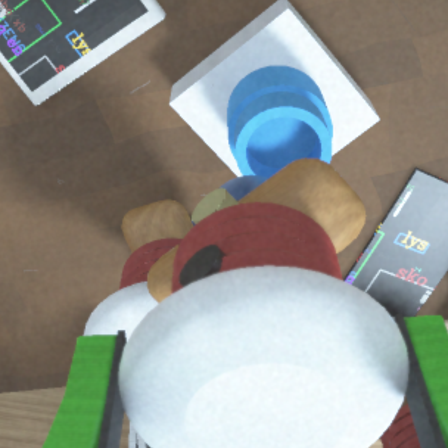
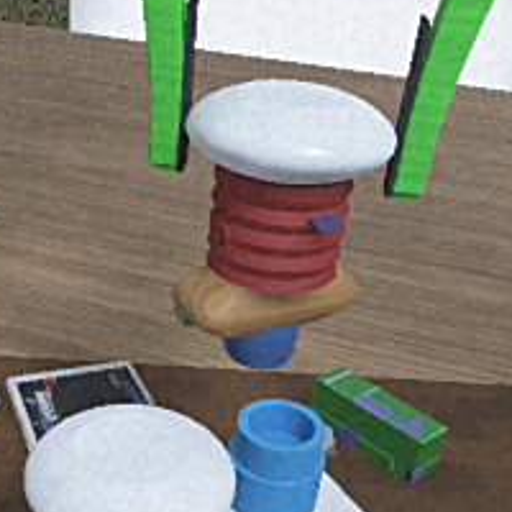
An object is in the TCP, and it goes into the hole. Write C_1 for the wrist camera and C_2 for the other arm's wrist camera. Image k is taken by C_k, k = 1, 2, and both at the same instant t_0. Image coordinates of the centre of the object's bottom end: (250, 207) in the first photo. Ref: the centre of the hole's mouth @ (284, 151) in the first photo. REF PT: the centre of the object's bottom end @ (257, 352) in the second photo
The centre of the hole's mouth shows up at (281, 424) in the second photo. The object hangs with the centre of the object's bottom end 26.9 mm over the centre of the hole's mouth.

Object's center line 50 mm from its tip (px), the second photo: (281, 191)
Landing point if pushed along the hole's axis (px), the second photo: (247, 423)
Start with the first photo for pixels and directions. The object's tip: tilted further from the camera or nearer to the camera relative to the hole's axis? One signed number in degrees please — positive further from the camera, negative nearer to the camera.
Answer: 0.0
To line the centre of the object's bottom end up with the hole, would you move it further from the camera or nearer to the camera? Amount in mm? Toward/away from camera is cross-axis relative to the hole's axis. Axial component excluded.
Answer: Nearer, 1.2 mm
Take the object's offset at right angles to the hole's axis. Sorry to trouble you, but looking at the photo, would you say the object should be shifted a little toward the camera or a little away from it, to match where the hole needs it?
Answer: toward
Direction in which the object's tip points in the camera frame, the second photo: [-0.07, 0.82, 0.56]
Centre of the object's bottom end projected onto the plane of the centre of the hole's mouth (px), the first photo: (246, 160)
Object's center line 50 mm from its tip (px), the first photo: (260, 332)
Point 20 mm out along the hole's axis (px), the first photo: (290, 184)
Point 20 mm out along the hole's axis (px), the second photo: (290, 372)
